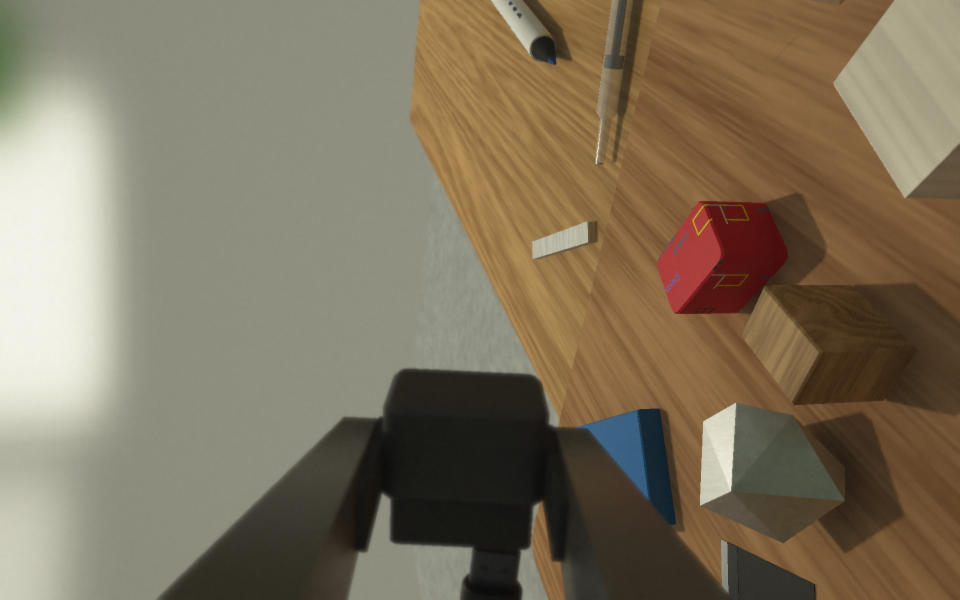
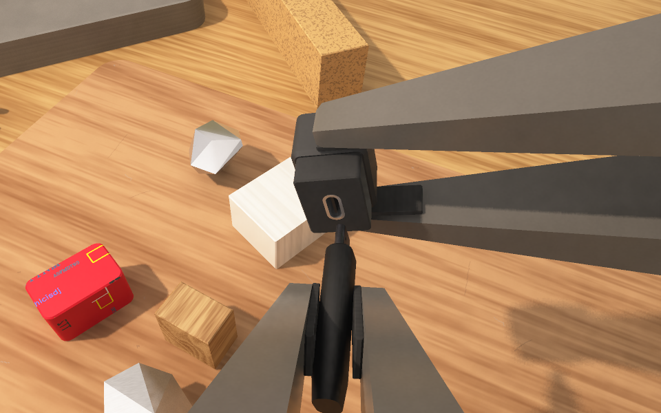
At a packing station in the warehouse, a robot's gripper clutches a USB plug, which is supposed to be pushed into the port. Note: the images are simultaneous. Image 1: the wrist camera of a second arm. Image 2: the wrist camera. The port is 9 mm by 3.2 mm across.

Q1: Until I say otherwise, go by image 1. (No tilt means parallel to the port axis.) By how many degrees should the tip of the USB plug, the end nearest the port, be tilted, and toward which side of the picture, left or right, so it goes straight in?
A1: 3° to the left
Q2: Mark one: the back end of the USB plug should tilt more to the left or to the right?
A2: right
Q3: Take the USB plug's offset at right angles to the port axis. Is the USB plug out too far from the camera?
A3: No
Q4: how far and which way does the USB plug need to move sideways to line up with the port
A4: 6.3 mm left
